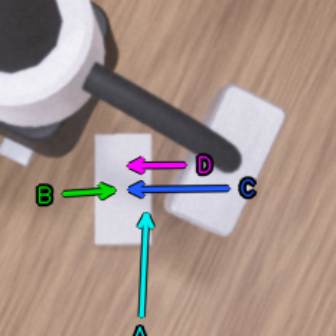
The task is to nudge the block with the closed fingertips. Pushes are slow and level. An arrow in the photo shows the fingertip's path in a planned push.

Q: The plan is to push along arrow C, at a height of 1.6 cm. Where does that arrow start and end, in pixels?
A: From (227, 188) to (130, 189)

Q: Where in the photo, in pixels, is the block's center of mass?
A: (124, 190)

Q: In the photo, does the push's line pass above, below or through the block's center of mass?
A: Through it

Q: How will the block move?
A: It slides along with almost no turn.
